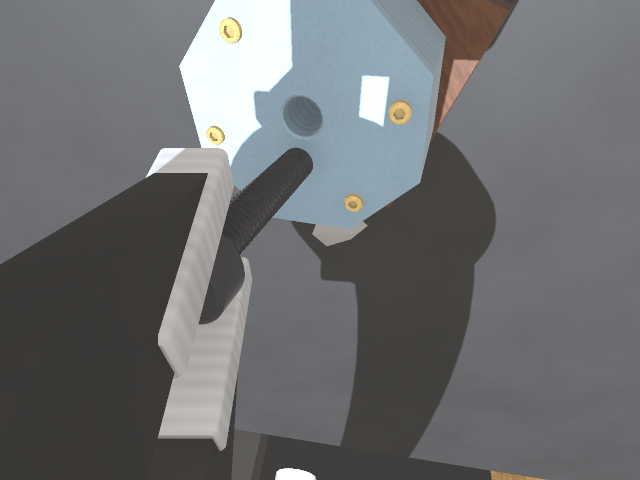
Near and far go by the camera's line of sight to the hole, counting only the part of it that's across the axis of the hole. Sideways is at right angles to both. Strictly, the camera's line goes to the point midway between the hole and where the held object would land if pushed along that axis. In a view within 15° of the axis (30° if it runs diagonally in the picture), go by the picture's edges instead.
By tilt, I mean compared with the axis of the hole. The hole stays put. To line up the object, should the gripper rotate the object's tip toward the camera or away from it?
Rotate the tip 6° toward the camera.
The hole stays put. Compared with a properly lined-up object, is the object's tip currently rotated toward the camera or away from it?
The tip is rotated 6° away from the camera.
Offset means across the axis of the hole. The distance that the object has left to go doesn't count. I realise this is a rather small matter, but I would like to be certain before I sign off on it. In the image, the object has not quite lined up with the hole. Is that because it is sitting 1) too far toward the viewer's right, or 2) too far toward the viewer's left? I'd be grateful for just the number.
1
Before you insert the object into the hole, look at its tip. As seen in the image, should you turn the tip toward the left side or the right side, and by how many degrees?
The left side, 4 degrees
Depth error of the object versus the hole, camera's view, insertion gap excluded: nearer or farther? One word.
farther
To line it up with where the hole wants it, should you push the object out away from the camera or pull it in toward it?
Pull in
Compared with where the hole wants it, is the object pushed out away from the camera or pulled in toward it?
Pushed out
